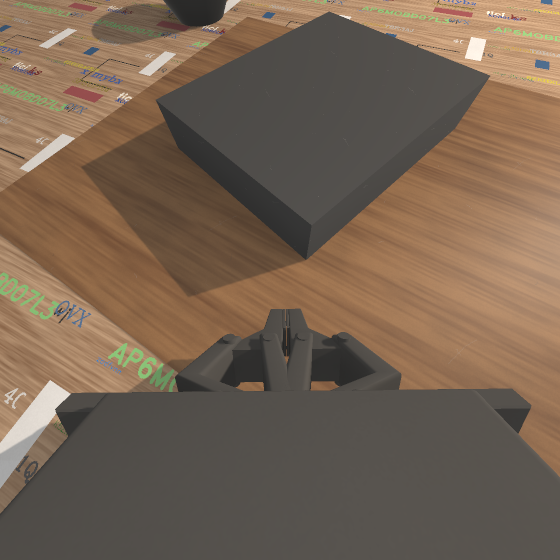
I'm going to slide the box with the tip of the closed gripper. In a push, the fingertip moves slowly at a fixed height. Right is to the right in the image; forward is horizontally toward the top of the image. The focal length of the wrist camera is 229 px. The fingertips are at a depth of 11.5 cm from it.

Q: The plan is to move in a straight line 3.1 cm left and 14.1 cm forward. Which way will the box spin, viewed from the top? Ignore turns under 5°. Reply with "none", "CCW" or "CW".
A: CW

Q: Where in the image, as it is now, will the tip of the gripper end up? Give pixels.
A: (242, 136)

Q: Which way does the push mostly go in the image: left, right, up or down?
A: up

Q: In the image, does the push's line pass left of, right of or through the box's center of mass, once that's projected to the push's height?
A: Left of it

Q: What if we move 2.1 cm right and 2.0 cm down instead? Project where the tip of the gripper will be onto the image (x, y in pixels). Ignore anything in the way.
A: (321, 329)

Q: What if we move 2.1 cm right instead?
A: (327, 322)

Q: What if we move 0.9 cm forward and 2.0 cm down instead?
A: (285, 314)

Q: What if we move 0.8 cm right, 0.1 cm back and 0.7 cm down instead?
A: (301, 327)

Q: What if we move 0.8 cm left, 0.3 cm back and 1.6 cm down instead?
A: (271, 334)

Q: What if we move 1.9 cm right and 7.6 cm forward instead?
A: (314, 203)

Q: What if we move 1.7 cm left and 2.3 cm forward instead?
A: (253, 281)
